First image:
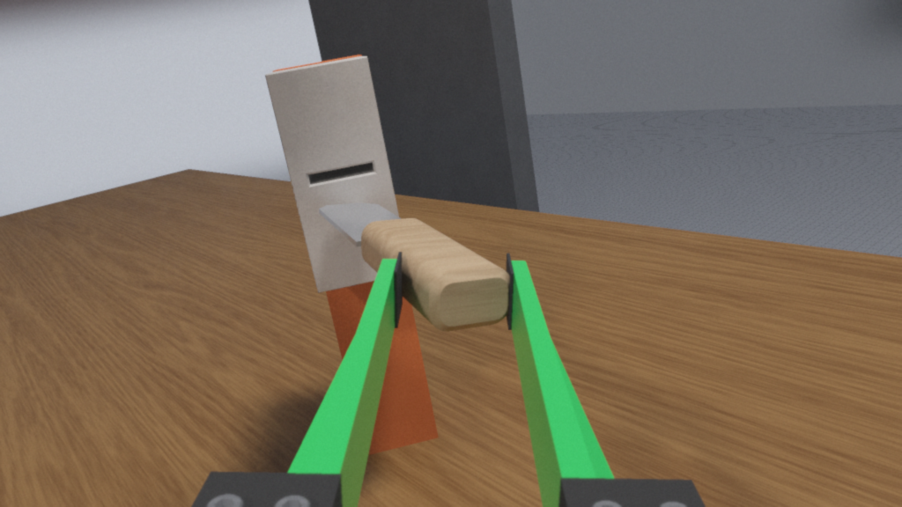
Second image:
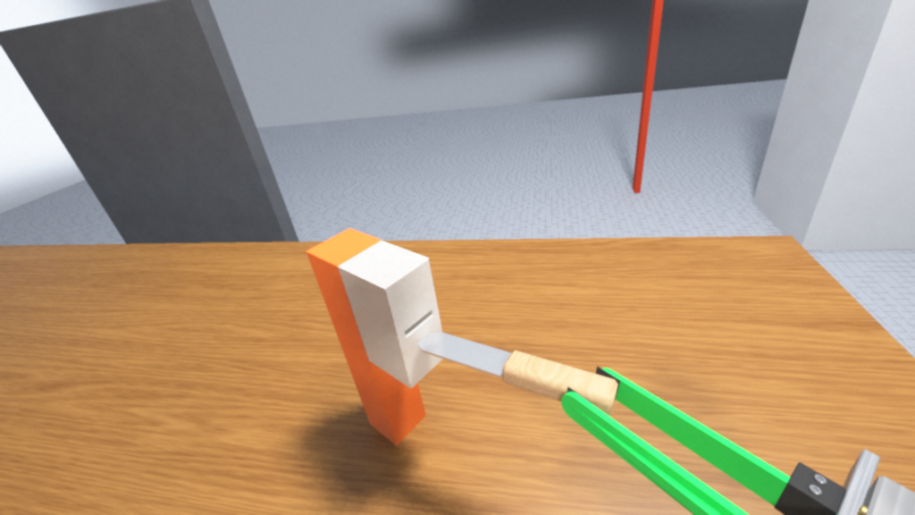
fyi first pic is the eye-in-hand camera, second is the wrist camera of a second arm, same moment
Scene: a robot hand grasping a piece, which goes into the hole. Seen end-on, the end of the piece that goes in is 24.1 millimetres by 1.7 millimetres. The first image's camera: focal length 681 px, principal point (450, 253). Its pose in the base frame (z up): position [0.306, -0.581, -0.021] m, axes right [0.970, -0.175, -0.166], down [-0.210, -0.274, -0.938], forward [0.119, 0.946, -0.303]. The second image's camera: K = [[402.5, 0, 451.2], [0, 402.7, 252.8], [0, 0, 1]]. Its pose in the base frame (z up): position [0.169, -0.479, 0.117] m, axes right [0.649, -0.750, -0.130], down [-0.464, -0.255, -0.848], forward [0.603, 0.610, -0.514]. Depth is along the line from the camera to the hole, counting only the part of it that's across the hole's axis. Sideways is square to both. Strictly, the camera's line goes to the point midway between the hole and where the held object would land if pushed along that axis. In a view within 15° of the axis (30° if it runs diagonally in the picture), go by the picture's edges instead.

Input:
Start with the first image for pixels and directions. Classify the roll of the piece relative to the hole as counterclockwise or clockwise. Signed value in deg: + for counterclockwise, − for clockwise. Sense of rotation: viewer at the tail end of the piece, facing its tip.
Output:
-10
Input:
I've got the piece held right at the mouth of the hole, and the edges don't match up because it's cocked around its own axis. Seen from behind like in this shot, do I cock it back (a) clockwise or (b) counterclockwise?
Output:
b
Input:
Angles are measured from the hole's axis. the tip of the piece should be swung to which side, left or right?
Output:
right
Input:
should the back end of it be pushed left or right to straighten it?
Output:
left
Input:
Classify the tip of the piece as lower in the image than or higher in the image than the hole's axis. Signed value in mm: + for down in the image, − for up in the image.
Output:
12.7
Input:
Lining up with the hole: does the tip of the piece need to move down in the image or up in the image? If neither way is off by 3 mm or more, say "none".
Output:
Up
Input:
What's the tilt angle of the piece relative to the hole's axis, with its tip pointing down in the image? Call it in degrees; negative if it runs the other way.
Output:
1
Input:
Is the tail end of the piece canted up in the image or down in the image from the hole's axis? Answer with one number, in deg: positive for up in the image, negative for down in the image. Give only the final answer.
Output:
1
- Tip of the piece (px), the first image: (344, 204)
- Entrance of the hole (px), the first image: (341, 173)
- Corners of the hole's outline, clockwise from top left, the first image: (308, 175), (372, 162), (374, 172), (310, 184)
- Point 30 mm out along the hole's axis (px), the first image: (343, 187)
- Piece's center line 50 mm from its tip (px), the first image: (379, 231)
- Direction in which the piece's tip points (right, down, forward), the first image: [-0.38, -0.24, 0.89]
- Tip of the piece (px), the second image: (422, 338)
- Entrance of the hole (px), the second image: (419, 323)
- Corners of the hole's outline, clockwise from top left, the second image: (405, 331), (431, 310), (432, 314), (406, 336)
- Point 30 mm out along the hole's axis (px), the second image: (451, 339)
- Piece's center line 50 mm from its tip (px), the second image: (486, 358)
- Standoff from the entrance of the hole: 1.6 mm
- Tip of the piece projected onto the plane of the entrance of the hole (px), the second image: (420, 337)
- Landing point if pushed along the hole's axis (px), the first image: (344, 204)
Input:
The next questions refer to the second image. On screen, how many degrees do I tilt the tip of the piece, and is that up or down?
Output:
9°, up
